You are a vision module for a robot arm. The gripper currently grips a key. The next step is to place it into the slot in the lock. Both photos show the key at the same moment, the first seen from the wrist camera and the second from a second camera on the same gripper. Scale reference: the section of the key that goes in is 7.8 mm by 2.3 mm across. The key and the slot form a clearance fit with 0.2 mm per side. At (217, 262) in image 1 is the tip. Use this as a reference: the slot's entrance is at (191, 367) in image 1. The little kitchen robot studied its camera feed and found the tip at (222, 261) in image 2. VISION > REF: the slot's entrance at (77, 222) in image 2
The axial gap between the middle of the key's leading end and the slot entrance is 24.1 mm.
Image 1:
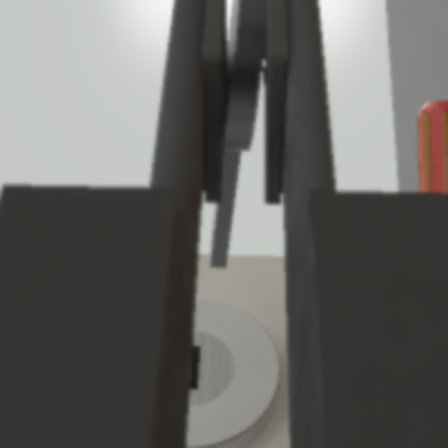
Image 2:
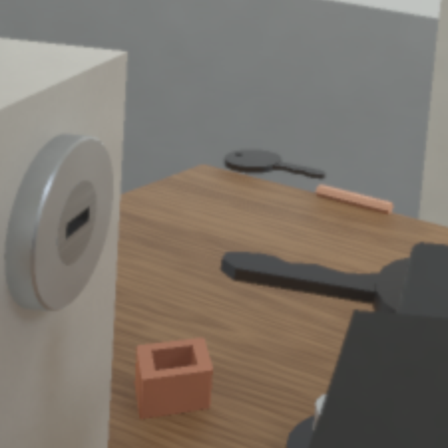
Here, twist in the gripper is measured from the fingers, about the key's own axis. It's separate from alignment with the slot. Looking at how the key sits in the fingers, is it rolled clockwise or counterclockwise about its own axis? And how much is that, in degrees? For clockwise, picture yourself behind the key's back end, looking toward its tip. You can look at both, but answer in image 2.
0 deg
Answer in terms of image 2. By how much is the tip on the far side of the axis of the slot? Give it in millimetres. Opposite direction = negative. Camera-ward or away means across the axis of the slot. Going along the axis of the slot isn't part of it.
+1.7
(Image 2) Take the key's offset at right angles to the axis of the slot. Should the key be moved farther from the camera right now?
No
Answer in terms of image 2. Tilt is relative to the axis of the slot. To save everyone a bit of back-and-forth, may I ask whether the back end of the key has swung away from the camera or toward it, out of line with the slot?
Away
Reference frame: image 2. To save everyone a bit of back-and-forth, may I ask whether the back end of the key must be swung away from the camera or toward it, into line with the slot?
Toward
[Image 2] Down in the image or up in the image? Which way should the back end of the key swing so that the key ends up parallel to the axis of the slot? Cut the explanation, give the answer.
up
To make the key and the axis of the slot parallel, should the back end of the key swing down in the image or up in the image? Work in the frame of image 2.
up
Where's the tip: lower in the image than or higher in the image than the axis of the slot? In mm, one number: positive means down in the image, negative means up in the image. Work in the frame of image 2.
+3.8
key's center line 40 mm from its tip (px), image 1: (245, 32)
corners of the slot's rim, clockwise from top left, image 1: (184, 345), (201, 345), (198, 390), (180, 389)
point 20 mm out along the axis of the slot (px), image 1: (189, 280)
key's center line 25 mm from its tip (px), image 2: (372, 286)
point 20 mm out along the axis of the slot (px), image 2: (199, 234)
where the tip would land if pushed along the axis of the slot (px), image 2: (76, 246)
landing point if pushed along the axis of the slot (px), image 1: (217, 367)
